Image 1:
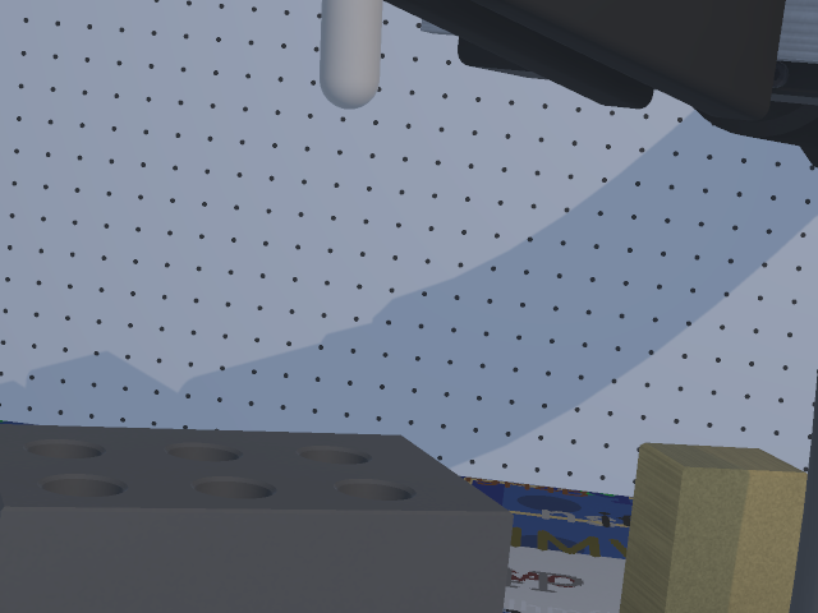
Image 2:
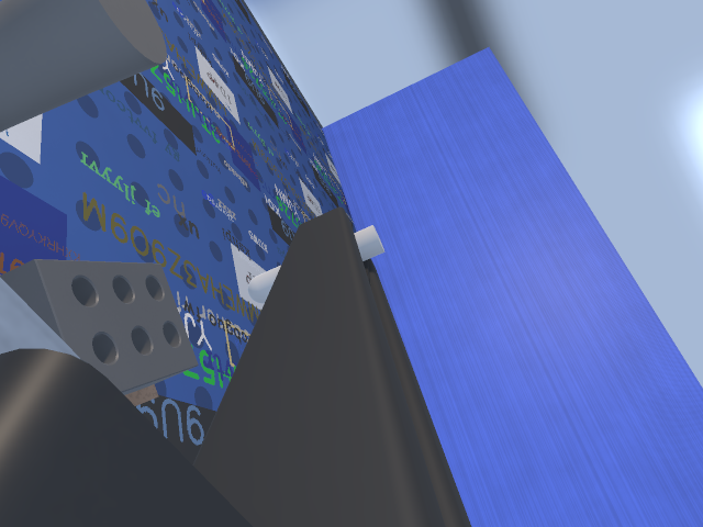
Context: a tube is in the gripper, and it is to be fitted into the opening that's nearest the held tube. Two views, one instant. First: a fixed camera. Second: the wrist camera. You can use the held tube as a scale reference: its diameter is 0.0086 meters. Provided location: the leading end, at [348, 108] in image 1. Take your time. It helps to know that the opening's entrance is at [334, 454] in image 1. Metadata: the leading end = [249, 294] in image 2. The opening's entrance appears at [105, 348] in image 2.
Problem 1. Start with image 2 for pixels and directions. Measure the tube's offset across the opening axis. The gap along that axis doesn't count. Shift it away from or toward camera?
Toward
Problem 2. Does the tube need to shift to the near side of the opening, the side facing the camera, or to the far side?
near
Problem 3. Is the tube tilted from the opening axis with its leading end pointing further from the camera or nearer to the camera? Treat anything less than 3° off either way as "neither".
nearer
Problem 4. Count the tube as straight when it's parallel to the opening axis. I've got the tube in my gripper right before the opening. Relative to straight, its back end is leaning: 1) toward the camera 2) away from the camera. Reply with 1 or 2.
2
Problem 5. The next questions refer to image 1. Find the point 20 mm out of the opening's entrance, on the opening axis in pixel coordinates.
[347, 319]
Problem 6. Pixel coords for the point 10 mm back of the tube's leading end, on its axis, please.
[351, 37]
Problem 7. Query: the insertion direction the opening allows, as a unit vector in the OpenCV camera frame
[-0.10, 0.99, 0.12]
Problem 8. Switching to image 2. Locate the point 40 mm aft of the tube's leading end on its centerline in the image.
[372, 241]
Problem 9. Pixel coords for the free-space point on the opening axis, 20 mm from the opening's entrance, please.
[159, 324]
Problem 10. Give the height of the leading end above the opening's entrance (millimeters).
49.8 mm
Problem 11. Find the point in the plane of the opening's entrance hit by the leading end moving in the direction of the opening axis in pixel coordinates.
[112, 354]
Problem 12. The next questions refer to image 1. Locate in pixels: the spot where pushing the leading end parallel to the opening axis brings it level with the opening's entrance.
[315, 450]
